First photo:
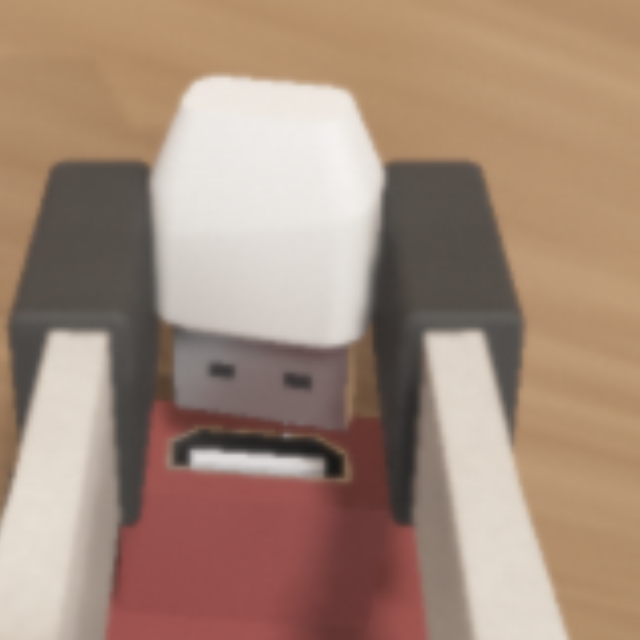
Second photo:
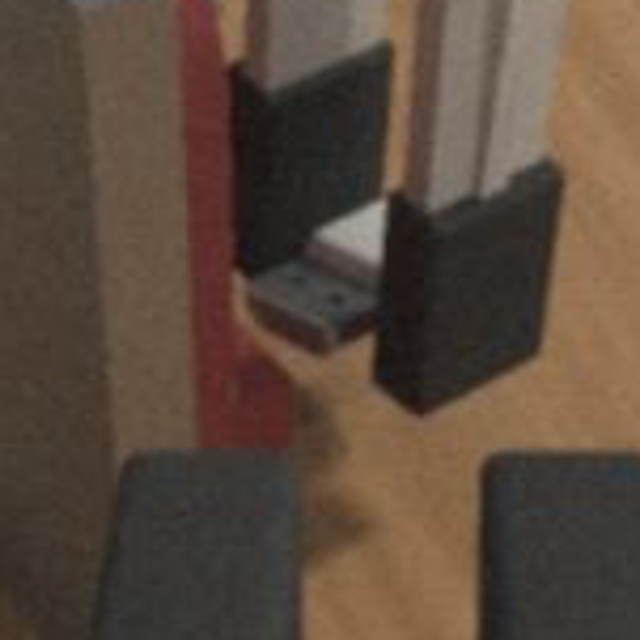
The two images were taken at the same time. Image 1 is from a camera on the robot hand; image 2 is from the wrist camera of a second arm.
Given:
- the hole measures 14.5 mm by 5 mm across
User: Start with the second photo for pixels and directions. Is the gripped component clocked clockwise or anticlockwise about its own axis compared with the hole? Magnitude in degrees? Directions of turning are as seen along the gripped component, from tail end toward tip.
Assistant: clockwise, 14°
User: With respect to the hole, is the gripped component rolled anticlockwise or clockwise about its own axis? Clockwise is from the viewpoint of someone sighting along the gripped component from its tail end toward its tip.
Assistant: clockwise
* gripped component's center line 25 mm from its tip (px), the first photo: [266, 121]
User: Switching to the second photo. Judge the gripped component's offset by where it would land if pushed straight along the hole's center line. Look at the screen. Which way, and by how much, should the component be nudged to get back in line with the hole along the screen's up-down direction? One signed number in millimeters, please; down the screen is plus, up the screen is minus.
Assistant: +1.0 mm
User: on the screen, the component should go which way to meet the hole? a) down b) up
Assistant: a
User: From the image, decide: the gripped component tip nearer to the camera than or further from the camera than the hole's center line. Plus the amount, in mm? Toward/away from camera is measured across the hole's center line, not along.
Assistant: nearer, 1.2 mm
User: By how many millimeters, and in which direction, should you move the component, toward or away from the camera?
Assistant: 1.2 mm away from the camera
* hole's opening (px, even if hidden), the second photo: [234, 361]
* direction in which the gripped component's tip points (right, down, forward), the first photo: [0.00, 0.87, 0.49]
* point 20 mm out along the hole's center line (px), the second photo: [396, 288]
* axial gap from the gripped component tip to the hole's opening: 6.4 mm
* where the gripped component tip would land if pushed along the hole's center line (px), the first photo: [259, 465]
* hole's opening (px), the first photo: [258, 453]
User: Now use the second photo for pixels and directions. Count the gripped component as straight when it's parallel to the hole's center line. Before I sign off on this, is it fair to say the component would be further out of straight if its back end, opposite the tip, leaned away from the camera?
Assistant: Yes
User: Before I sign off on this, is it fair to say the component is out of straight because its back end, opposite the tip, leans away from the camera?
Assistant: Yes
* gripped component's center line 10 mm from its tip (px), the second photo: [362, 289]
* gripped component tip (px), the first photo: [266, 405]
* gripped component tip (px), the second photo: [287, 326]
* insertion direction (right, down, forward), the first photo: [-0.10, 0.83, 0.54]
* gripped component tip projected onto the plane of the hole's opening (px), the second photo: [234, 350]
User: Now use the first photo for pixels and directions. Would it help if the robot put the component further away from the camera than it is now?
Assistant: Yes
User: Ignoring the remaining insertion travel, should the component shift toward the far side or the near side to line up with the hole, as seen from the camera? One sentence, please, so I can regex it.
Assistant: It should shift toward the far side.
